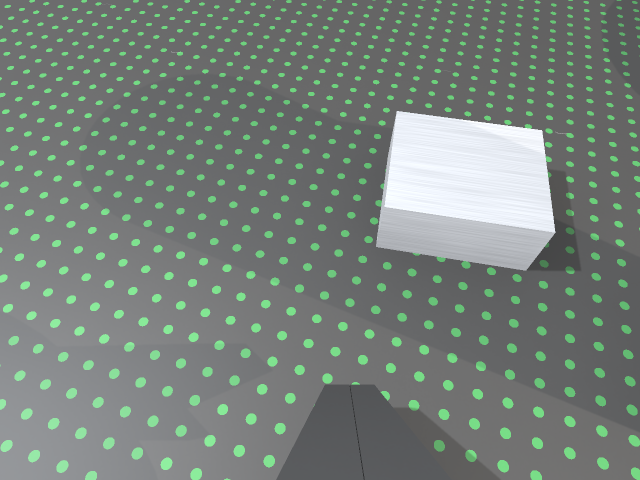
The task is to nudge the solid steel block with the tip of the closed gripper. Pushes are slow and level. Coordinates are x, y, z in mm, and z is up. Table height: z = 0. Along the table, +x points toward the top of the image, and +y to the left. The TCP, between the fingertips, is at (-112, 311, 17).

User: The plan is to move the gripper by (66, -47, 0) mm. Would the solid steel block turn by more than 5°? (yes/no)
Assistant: yes
